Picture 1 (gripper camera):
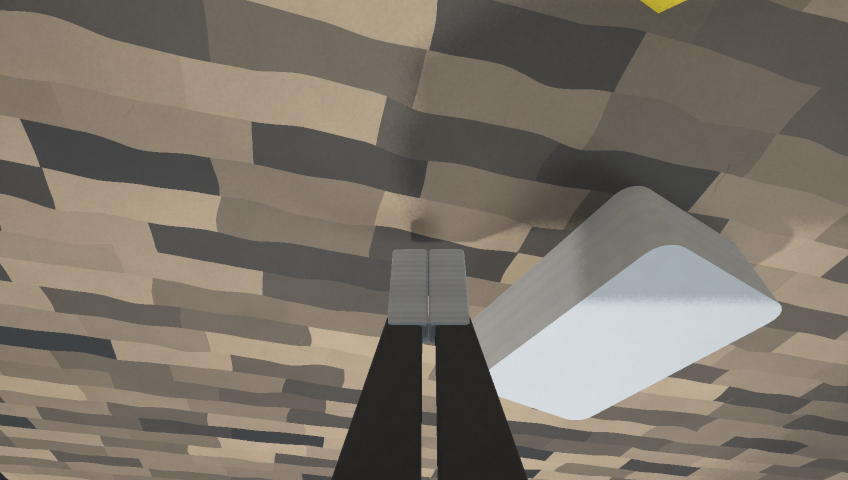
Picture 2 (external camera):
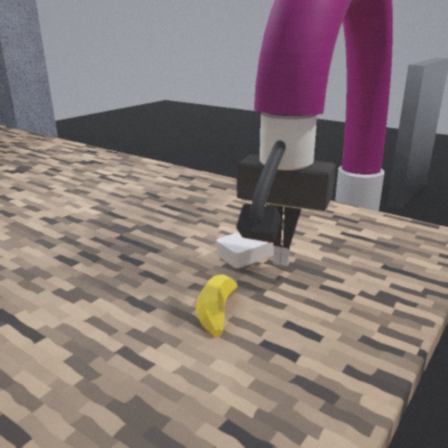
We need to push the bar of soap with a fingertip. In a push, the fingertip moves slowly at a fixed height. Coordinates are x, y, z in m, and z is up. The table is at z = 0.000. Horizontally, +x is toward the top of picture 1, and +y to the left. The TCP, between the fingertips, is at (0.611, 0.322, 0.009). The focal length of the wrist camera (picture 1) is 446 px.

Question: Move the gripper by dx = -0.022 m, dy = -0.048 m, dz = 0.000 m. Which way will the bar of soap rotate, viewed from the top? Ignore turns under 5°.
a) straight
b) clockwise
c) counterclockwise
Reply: a
